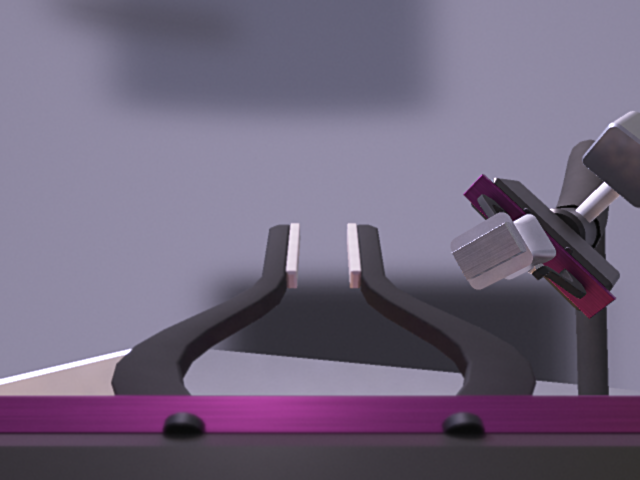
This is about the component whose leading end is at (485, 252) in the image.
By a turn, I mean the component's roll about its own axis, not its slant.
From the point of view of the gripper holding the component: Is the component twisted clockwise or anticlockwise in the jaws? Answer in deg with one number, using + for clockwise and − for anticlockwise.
-15
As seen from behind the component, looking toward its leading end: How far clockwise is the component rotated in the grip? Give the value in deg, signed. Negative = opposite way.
-15
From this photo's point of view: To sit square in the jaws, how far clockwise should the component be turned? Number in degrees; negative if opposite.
-15
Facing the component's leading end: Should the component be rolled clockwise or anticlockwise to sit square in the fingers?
anticlockwise
